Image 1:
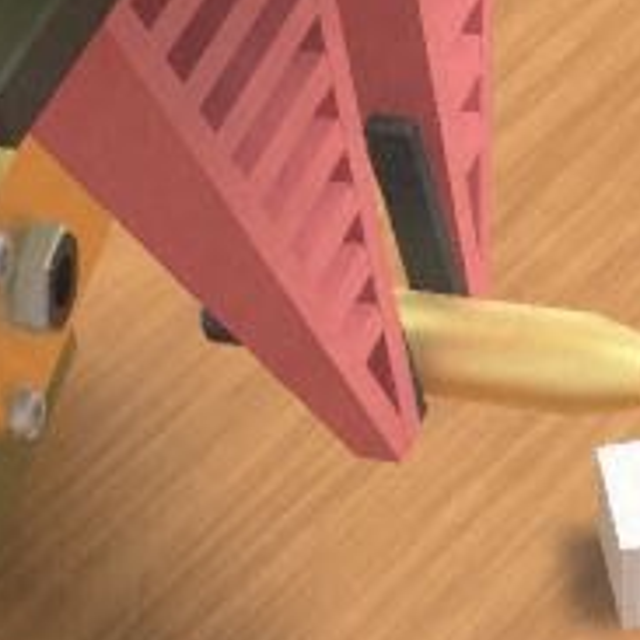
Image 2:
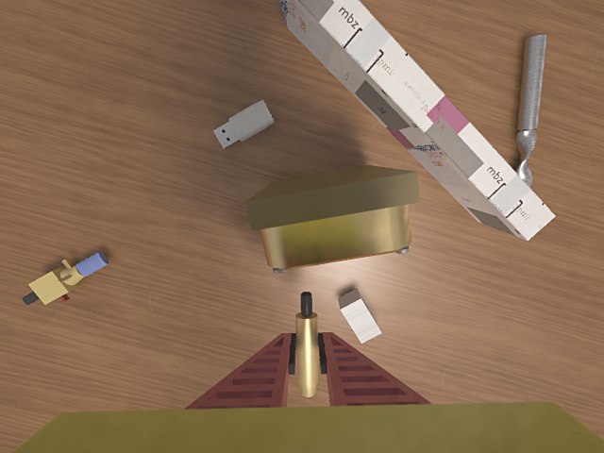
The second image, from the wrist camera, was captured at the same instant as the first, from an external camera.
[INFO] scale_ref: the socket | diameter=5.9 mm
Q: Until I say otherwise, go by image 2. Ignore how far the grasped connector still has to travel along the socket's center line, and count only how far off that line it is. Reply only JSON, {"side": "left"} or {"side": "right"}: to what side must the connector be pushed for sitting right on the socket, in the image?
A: {"side": "right"}
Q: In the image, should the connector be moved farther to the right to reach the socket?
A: Yes
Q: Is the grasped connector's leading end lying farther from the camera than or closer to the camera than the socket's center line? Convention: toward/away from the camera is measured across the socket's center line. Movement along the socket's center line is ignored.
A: farther
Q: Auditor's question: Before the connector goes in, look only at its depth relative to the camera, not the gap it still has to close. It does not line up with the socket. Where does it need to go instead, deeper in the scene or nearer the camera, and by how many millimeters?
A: Nearer the camera, 0.8 mm
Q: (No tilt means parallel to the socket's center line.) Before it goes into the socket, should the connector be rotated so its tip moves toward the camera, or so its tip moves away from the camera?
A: It should be rotated so its tip moves toward the camera.
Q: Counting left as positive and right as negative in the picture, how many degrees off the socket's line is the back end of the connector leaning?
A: 9°
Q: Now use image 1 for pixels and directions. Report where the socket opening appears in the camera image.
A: [63, 281]
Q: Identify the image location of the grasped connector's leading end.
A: [209, 315]
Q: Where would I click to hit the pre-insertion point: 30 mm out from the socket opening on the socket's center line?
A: [340, 317]
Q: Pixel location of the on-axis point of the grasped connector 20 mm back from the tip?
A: [382, 338]
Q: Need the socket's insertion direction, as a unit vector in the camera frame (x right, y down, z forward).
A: [-0.99, -0.13, 0.11]
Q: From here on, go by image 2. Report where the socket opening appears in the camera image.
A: [303, 260]
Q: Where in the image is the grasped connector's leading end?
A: [306, 292]
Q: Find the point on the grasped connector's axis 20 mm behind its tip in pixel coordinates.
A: [307, 333]
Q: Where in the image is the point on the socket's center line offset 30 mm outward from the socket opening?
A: [314, 318]
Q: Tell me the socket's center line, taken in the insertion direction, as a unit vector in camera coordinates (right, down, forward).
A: [-0.17, -0.95, -0.25]
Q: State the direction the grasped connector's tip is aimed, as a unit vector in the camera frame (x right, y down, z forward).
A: [-0.02, -1.00, -0.08]
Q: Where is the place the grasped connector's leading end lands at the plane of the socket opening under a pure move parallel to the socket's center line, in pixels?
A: [300, 260]
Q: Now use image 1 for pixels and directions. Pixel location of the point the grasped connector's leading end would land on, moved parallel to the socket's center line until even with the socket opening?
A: [60, 295]
